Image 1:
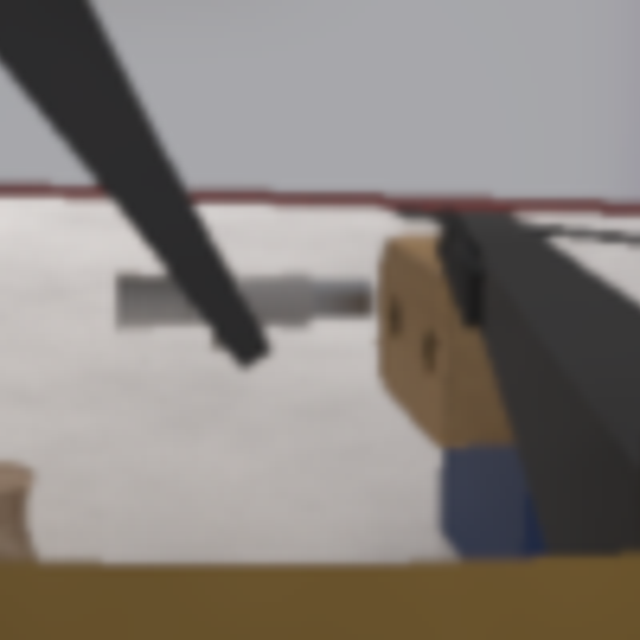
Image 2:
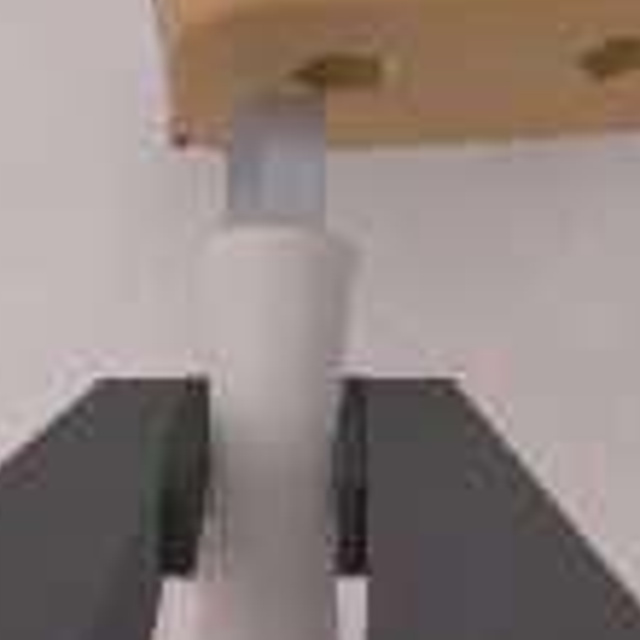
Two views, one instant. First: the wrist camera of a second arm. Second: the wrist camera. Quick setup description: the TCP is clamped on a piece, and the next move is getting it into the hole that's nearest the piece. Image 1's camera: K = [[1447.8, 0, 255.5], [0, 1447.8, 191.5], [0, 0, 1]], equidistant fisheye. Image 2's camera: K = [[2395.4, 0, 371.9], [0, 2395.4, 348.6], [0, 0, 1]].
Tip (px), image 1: x=371, y=300
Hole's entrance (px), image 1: x=394, y=317
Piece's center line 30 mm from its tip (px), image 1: x=163, y=301
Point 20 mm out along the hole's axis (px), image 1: x=256, y=322
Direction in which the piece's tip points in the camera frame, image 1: [1.00, 0.00, 0.08]
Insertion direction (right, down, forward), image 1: [0.99, -0.02, 0.17]
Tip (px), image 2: x=282, y=108
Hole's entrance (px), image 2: x=341, y=77
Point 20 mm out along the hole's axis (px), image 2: x=366, y=393
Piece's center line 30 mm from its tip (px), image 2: x=268, y=605
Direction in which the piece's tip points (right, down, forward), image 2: [0.02, -0.95, 0.30]
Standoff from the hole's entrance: 2.6 mm
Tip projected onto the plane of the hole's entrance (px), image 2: x=279, y=69
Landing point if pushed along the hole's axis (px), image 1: x=388, y=299

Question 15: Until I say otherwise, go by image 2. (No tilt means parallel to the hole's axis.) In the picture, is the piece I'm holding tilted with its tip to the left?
No

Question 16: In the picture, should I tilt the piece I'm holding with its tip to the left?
Yes

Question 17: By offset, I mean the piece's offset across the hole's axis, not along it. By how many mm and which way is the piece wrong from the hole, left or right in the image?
3.6 mm left
